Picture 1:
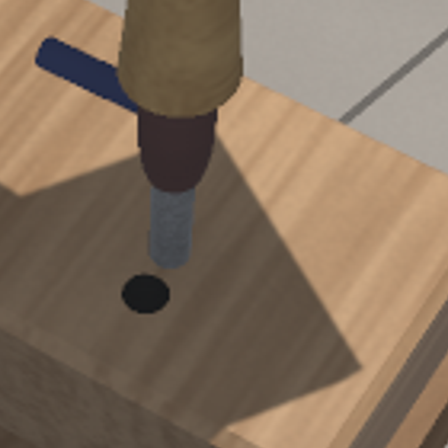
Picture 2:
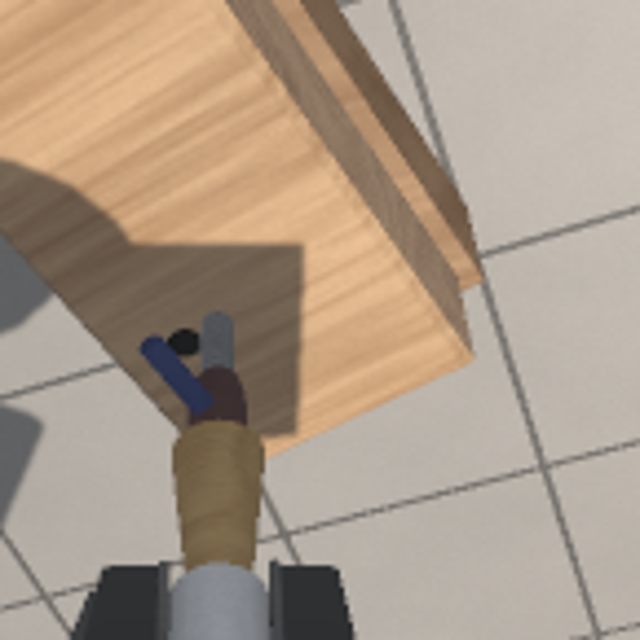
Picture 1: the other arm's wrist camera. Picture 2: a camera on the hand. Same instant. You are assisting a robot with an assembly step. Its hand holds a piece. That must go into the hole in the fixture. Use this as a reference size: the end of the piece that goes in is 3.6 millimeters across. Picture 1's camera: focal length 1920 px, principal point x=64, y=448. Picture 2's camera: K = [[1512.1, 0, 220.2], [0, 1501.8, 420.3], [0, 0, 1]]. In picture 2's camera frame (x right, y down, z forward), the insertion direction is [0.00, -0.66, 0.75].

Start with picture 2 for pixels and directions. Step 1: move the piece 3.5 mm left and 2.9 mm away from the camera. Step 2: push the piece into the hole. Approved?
Yes. It's already straight, so go ahead.
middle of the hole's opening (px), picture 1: x=145, y=294
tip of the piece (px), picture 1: x=169, y=252
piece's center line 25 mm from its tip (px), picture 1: x=181, y=46
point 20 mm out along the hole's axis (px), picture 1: x=154, y=142
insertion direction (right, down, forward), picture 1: [0.00, 0.49, 0.87]
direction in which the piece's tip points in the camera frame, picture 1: [0.01, 0.52, 0.85]
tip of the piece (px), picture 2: x=217, y=324
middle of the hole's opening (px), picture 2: x=185, y=343
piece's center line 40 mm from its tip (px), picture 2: x=219, y=580
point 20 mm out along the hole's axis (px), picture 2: x=182, y=463
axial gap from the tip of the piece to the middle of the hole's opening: 0.2 mm
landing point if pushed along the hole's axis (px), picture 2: x=217, y=323
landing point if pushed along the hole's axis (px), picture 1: x=169, y=254
